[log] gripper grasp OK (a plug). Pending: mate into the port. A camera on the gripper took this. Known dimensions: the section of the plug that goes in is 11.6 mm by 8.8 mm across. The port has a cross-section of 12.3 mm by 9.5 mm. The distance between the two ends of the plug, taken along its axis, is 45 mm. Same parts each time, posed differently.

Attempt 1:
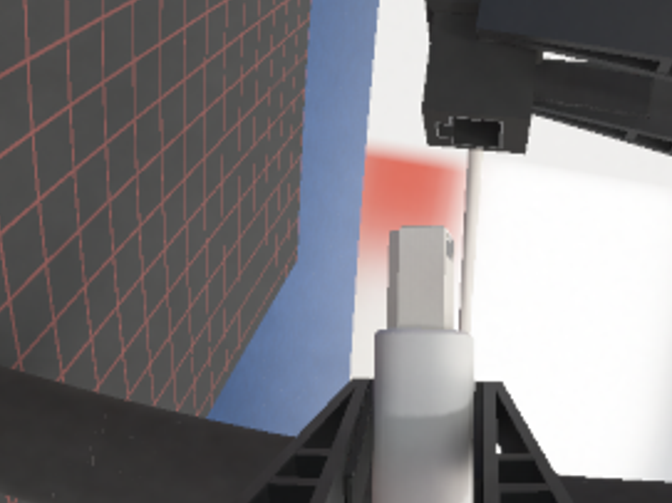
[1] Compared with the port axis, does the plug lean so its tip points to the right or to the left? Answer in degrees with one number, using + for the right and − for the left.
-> -5
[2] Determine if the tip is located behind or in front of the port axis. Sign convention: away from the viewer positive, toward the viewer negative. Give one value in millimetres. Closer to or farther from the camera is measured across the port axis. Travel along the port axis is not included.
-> 1.0
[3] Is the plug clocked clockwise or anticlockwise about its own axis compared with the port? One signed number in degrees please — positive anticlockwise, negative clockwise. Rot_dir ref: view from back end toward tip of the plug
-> 5
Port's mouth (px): [476, 133]
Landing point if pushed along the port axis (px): [439, 131]

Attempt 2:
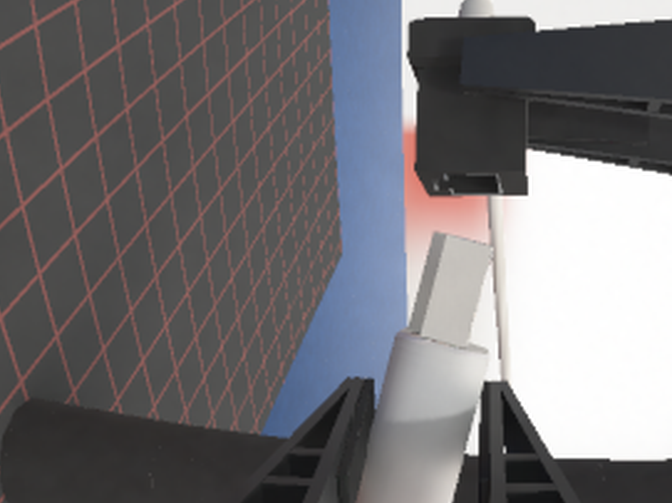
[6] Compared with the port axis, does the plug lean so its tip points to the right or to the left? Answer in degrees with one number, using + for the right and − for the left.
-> 14
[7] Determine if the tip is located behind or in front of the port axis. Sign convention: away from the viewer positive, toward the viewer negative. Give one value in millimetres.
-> -4.7
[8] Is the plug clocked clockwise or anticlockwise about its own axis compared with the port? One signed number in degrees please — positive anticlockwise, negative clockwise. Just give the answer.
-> -4
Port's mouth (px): [474, 184]
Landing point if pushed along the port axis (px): [472, 176]

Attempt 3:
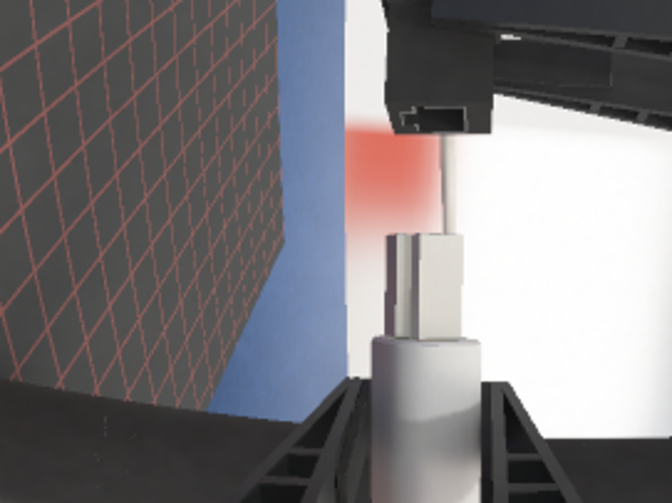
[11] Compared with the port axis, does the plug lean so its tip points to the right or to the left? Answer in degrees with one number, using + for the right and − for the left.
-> 0
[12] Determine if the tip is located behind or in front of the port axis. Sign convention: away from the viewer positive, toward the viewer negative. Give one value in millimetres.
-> -4.0
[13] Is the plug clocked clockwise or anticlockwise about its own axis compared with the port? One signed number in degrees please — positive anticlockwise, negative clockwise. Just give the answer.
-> -25
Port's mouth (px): [440, 119]
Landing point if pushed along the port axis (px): [430, 111]
